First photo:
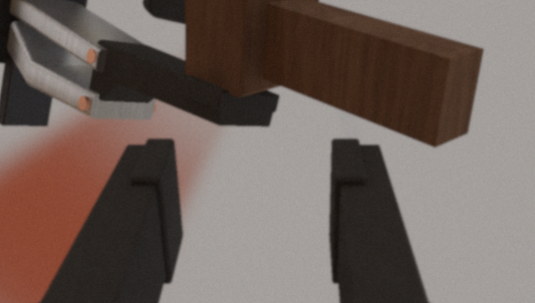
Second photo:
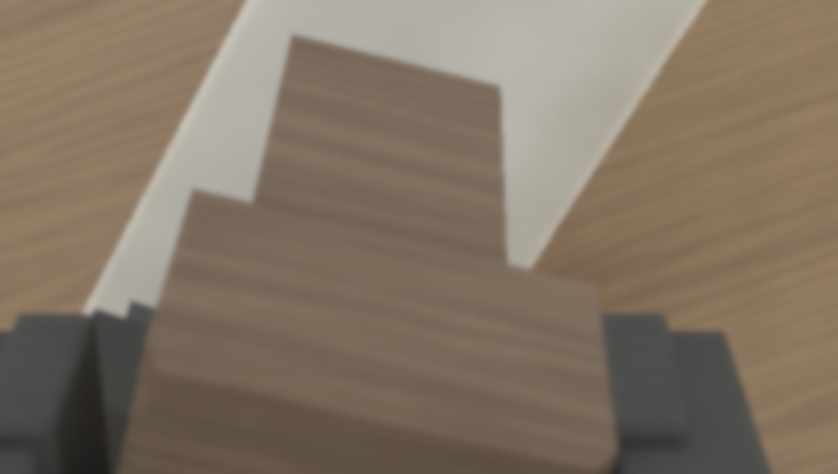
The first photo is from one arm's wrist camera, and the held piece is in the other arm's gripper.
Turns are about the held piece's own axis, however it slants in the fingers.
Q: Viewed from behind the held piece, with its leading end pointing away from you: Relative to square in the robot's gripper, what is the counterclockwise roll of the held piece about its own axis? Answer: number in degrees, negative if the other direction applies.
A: -14.8
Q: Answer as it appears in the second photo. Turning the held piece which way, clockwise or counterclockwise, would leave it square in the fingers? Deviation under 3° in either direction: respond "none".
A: Counterclockwise
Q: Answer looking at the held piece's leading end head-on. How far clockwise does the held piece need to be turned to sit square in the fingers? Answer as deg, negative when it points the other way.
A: 14.8
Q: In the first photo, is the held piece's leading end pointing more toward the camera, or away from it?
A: Toward
